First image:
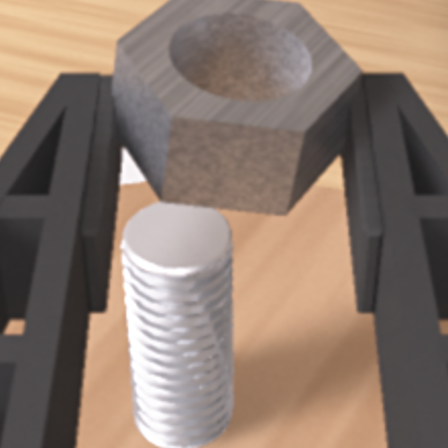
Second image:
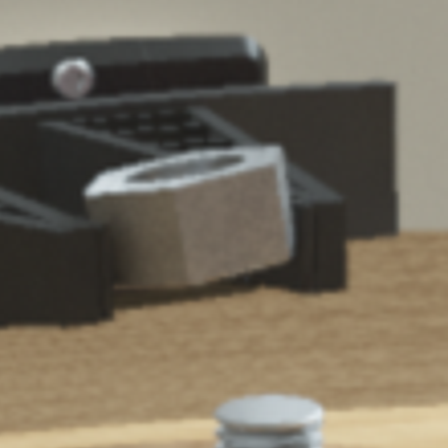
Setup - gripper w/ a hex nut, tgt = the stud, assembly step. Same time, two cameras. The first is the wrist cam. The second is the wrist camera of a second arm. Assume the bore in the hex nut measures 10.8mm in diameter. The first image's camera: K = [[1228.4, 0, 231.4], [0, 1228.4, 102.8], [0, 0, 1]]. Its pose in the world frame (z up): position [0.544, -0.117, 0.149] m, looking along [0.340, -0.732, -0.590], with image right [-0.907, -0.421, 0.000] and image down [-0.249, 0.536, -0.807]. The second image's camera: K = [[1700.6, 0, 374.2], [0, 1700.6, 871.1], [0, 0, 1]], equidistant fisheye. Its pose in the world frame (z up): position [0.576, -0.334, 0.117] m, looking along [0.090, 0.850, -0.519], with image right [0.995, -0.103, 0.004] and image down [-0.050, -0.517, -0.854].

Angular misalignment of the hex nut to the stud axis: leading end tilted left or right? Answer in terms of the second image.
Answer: Right
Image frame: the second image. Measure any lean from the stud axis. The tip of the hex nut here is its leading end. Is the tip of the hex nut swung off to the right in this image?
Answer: Yes.
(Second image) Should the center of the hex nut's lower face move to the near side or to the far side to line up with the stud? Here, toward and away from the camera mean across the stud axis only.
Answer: Near side
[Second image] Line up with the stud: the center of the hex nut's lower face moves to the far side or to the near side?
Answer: Near side
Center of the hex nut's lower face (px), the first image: (225, 141)
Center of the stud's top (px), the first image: (177, 233)
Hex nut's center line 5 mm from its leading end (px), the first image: (234, 92)
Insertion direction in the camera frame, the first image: [0.00, 0.81, 0.59]
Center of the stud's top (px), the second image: (268, 409)
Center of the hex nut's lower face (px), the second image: (201, 262)
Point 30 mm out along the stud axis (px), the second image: (263, 71)
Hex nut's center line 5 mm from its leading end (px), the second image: (191, 207)
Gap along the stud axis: 13.2 mm
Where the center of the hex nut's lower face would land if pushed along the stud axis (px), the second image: (205, 406)
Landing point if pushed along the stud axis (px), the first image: (226, 263)
